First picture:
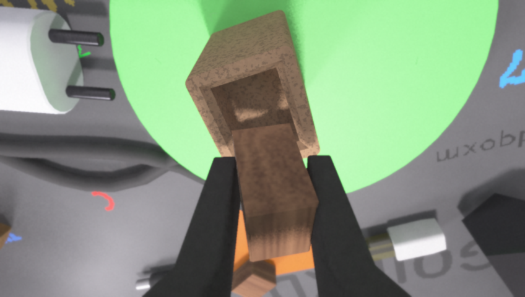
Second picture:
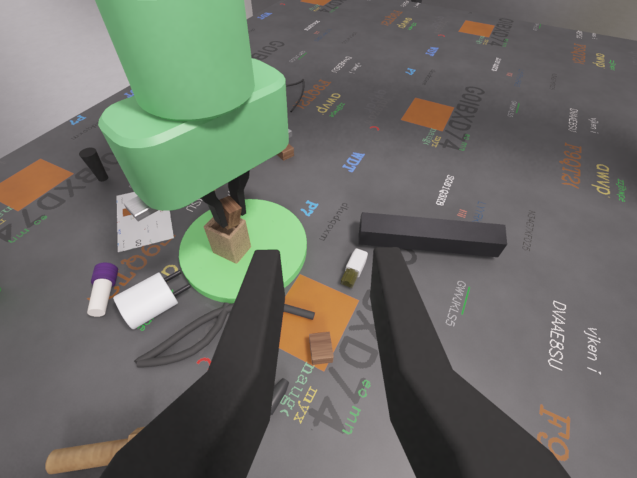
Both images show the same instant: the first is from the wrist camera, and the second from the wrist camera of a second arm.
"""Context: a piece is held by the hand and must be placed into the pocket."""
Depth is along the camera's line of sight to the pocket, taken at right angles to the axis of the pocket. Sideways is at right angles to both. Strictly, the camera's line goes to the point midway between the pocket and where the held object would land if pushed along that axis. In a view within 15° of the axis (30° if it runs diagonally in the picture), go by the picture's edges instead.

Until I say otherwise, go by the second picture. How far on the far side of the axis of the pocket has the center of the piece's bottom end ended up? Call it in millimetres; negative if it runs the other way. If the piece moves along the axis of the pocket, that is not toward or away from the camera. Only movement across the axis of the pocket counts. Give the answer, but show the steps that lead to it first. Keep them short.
The second picture: leading end at [227, 221], pocket at [224, 223]
The first picture: leading end at [261, 153], pocket at [257, 119]
Let g be the gap along the axis, d the offset away from the second picture's camera, and s the offset to the right in the second picture
s ≈ 3.0 mm
In the second picture it looks 1.7 mm out along the axis: 0.69 g + 0.72 d = 1.7
In the first picture it looks 7.7 mm out along the axis: 0.49 g - 0.82 d + 0.29 s = 7.7
Solving: g = 6.9 mm, d = -4.2 mm
Final answer: -4.2
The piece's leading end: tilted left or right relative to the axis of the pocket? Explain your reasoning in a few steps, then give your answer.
Leading end at [227, 221]
20 mm back along its center line: [229, 205]
If it were straight, that would be at [223, 204]
The difference has a component of 5.9 px right
At about 1.24 px/mm, that's 5.9 / 1.24 = 4.8 mm
Its tail end leans asin(4.8 / 20) = 14° that way, so its leading end points left
Final answer: left
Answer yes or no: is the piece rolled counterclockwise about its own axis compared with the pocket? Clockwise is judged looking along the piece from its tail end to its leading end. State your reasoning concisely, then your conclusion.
Across its leading end, its midline runs from [222, 223] to [233, 218]
Matched to the pocket, that would run from [223, 224] to [231, 217]
So it's rolled about 17° clockwise
Final answer: no
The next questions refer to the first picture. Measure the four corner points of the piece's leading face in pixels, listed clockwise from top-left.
[233, 130], [286, 123], [284, 172], [239, 179]
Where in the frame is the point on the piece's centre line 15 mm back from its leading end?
[274, 206]
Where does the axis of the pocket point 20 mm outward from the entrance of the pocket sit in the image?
[254, 172]
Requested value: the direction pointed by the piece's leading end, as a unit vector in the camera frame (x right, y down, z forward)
[-0.18, -0.69, 0.70]
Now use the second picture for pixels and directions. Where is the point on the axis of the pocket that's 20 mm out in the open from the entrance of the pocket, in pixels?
[220, 208]
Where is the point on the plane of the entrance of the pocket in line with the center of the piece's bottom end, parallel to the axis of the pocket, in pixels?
[229, 226]
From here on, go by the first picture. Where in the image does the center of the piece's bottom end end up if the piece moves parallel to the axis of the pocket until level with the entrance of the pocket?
[261, 137]
